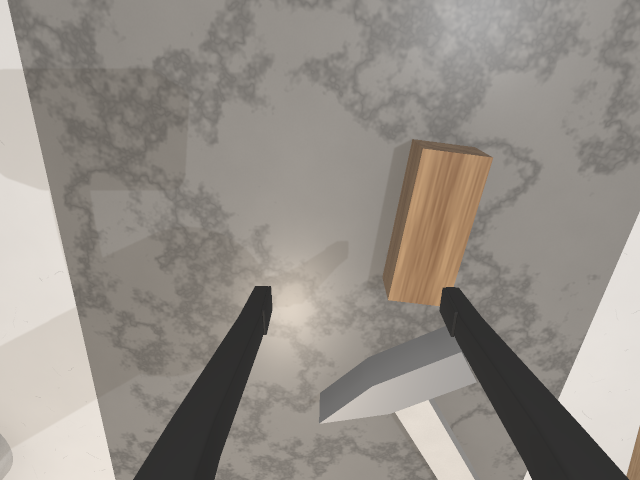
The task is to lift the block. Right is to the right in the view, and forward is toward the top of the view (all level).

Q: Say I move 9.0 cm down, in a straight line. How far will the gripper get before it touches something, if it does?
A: About 6.4 cm
